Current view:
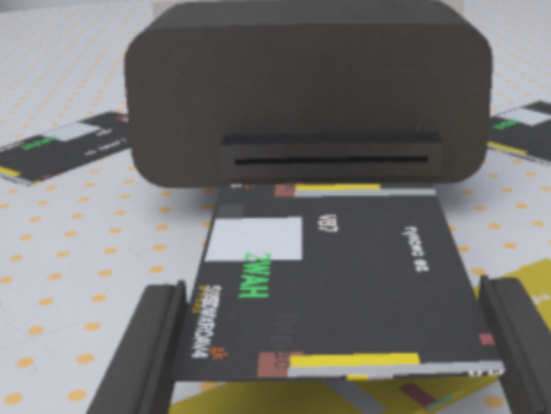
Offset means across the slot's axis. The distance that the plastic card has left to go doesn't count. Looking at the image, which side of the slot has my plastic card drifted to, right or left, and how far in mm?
Left, 2.0 mm

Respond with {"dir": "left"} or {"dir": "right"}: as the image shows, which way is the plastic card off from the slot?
{"dir": "left"}

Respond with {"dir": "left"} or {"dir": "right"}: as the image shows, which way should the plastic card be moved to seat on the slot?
{"dir": "right"}

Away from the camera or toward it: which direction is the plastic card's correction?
Away from the camera.
